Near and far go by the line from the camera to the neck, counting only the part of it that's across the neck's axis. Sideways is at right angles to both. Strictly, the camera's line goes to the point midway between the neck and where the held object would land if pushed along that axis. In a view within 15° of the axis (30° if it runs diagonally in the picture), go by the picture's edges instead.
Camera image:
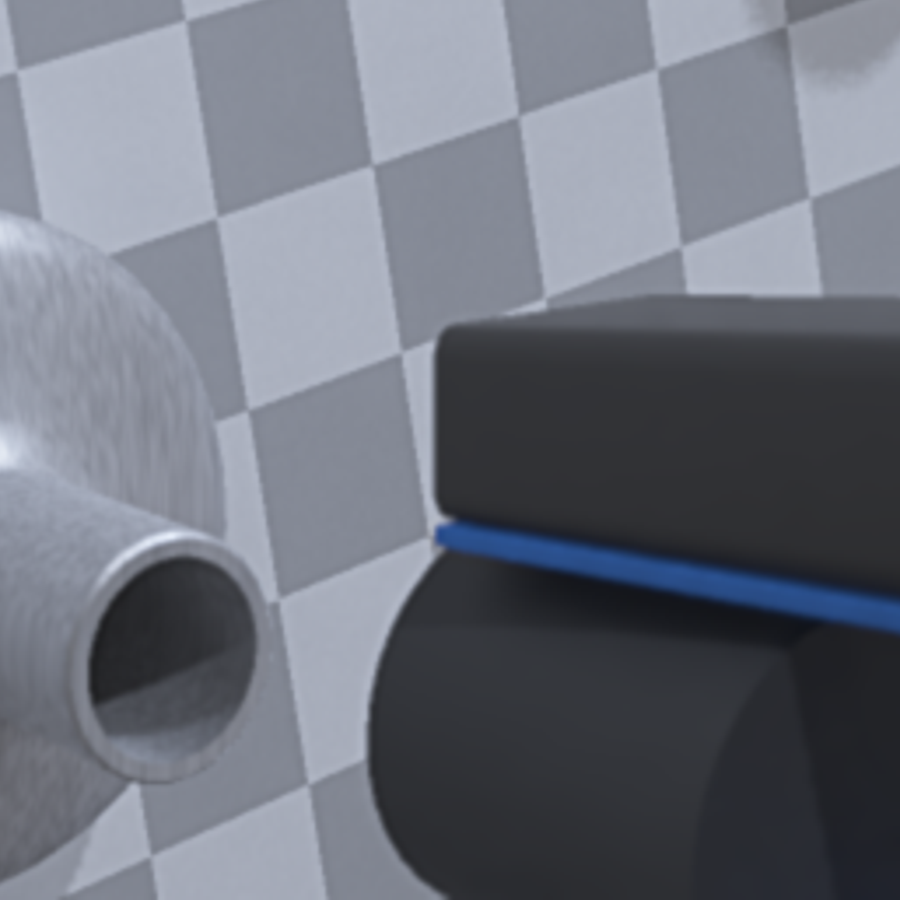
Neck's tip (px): [173, 659]
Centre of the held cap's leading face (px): [518, 705]
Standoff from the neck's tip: 24.2 mm
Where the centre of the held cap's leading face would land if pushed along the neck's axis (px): [211, 584]
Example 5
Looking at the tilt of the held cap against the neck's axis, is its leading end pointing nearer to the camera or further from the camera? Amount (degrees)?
0°
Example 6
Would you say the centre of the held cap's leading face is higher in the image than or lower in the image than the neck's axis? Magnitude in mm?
Higher, 4.7 mm
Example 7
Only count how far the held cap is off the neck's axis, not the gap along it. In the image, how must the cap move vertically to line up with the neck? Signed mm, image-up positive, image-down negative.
-4.7 mm
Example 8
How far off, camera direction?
0.7 mm too far from the camera.
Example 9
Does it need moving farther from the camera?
No.
